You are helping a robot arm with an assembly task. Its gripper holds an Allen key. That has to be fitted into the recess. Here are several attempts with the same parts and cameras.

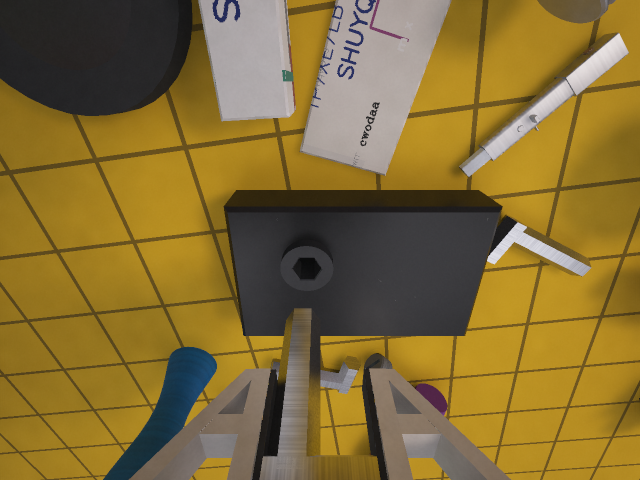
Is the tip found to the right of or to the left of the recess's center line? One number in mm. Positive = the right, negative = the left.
0.0
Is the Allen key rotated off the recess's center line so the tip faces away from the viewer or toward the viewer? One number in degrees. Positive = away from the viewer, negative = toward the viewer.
0
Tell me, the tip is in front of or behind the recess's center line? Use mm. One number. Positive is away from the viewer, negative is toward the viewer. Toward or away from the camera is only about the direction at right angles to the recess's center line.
0.0
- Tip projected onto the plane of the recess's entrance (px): [306, 269]
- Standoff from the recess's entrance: 21.4 mm

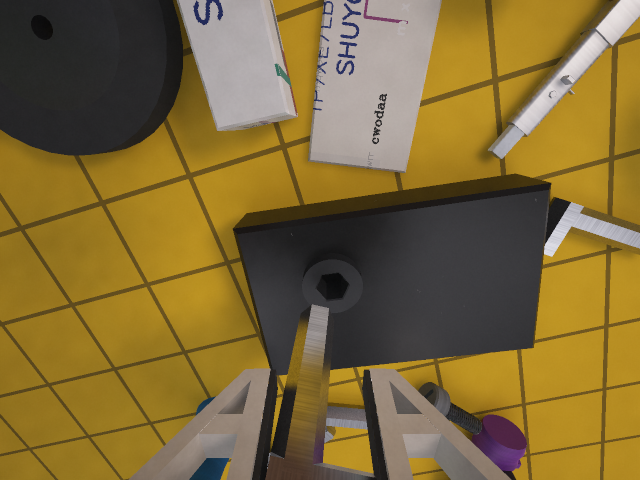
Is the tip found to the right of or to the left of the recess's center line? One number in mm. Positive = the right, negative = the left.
-3.6
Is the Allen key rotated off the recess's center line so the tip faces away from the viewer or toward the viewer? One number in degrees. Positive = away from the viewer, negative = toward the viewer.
-10
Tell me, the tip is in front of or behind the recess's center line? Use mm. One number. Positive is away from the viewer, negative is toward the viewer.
2.4
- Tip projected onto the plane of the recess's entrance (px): [318, 295]
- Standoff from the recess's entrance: 9.2 mm

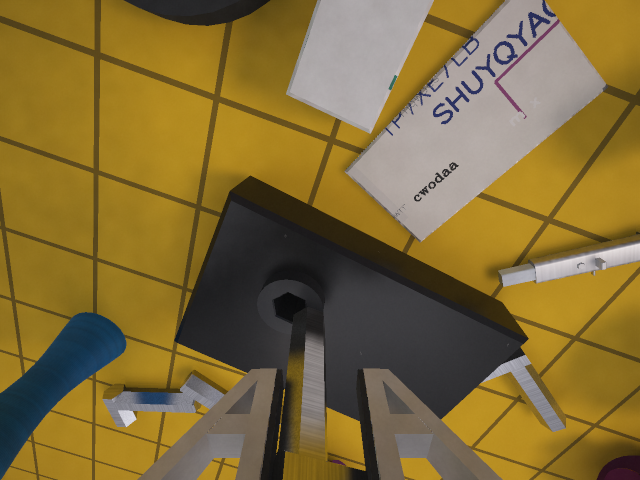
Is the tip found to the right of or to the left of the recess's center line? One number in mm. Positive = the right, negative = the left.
5.1
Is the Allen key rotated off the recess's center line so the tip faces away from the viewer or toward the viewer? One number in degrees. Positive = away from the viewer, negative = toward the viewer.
-1
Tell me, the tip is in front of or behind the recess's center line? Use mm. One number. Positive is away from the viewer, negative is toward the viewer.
1.1
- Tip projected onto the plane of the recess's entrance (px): [309, 317]
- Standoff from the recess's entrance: 0.5 mm

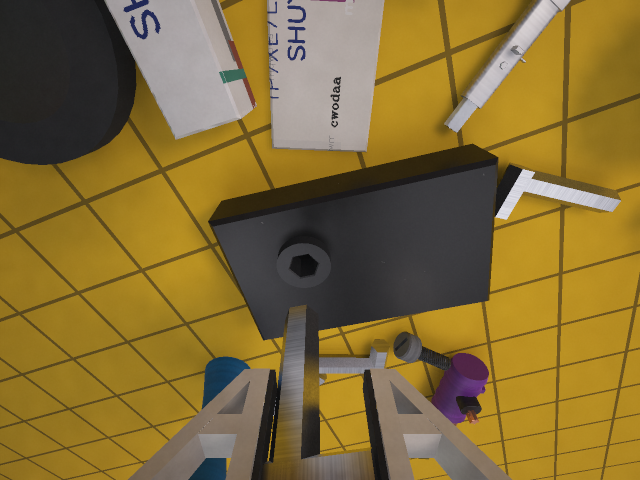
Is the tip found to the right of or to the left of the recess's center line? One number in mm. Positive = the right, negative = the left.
0.1
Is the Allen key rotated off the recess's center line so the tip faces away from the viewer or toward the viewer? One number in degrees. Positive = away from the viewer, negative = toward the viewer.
0
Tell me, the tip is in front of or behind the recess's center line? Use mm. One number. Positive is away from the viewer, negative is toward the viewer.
0.1
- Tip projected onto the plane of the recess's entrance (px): [304, 266]
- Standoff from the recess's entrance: 19.8 mm

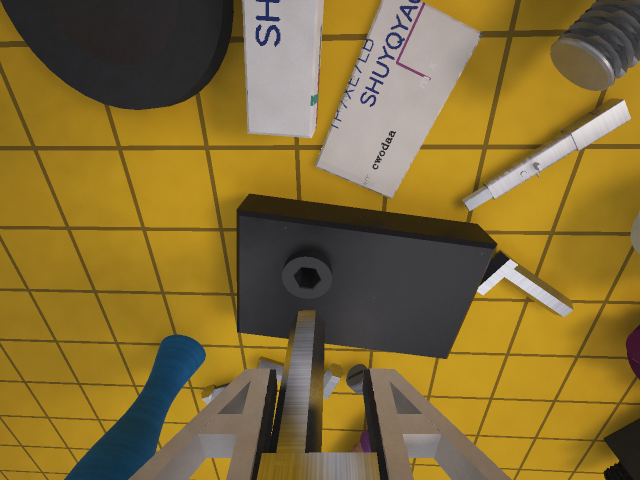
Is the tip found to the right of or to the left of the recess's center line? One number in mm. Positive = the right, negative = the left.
2.0
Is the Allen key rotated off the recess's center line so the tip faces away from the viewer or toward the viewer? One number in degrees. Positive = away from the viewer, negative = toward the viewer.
2
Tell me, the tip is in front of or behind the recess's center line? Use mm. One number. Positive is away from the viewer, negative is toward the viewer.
-4.6
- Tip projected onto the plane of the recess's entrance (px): [315, 266]
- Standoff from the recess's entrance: 24.1 mm

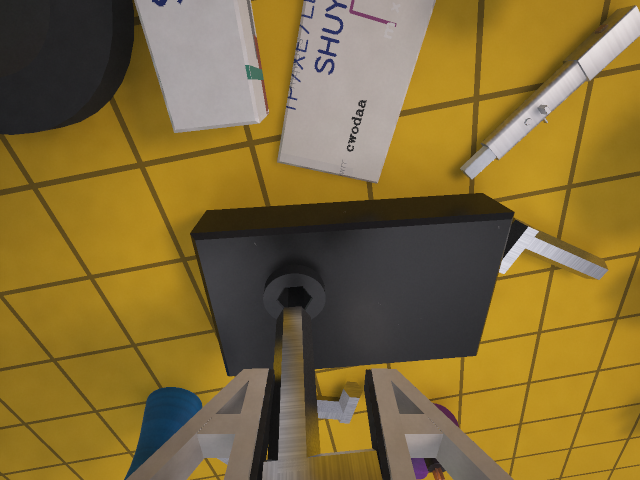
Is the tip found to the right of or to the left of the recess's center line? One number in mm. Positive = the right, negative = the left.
-0.1
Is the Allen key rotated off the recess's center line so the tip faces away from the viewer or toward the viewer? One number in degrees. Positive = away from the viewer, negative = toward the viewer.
-2
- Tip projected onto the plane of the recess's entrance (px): [294, 299]
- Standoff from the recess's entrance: 6.4 mm

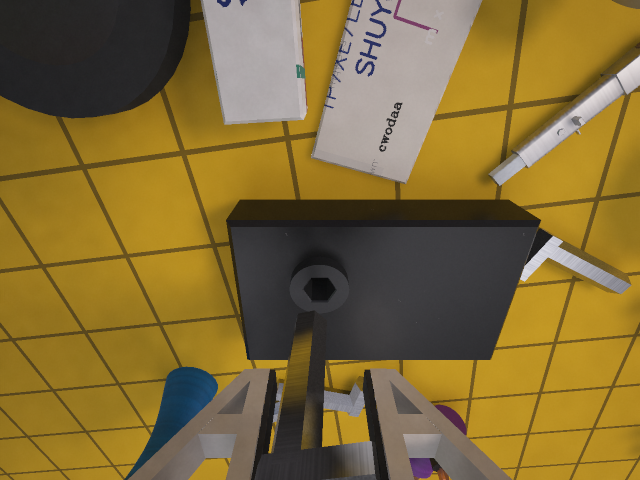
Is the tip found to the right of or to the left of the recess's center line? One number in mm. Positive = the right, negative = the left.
-2.0
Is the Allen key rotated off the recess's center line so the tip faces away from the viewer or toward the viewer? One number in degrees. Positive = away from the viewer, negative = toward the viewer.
4
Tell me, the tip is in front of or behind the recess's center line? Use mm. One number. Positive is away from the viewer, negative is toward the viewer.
1.7
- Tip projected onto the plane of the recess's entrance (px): [311, 295]
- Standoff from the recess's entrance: 10.4 mm

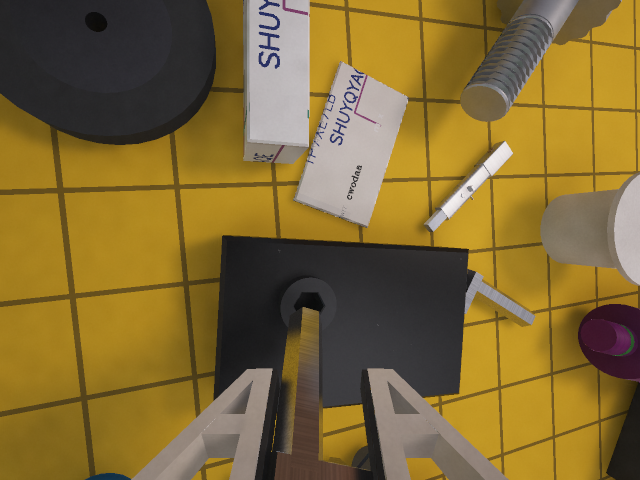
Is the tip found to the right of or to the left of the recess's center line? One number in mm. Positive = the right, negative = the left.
-3.5
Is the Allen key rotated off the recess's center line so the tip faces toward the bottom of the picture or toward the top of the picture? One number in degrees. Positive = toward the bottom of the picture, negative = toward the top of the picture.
-25
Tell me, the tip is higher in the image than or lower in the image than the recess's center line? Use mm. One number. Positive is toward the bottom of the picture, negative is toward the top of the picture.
0.1
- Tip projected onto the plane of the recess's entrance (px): [296, 307]
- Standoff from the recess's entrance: 10.7 mm
